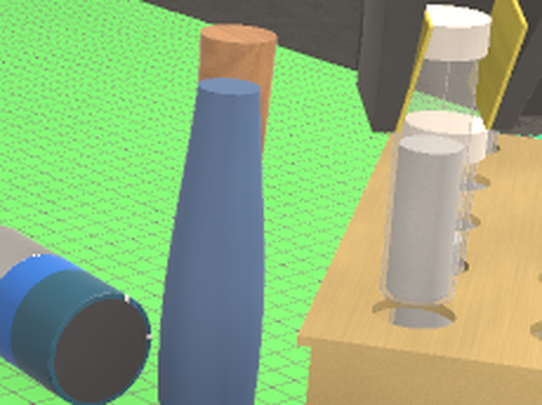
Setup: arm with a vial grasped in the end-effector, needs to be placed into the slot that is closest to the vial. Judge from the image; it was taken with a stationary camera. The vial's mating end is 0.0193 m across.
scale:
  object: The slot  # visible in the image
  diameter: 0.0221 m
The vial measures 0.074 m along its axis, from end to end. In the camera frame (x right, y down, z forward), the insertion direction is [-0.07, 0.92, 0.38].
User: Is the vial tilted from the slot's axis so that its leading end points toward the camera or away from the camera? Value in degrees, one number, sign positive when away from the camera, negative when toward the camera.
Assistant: 0
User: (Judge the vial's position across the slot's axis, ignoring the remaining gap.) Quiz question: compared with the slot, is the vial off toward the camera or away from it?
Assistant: Toward it
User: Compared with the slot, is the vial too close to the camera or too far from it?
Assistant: Too close
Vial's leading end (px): (416, 295)
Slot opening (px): (413, 313)
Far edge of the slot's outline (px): (415, 298)
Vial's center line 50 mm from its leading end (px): (434, 108)
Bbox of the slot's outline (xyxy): [371, 298, 455, 328]
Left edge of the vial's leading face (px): (383, 292)
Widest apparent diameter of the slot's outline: 84 px
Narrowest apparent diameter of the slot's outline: 30 px
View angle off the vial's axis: 69°
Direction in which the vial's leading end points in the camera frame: [-0.05, 0.92, 0.38]
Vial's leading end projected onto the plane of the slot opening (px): (413, 318)
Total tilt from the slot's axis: 1°
